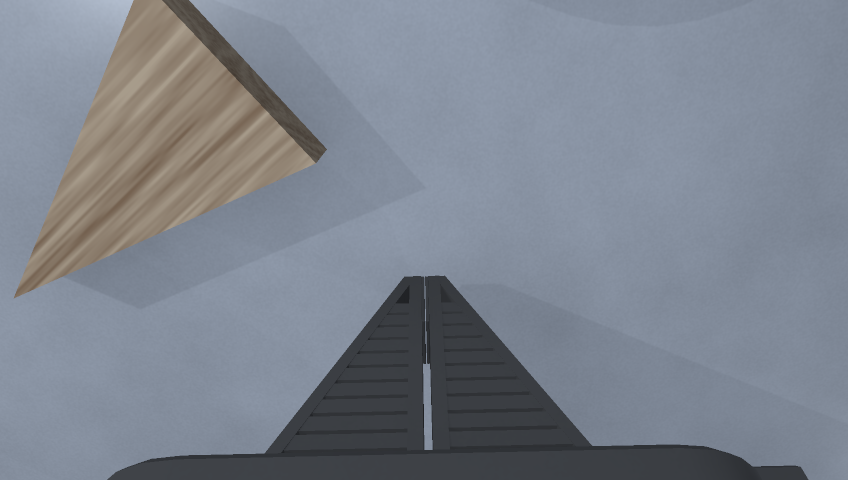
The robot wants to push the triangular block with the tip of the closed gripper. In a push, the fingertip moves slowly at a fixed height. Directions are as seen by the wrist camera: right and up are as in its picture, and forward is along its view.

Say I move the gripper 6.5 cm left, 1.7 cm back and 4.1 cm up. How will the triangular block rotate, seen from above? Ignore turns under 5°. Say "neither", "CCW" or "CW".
CCW
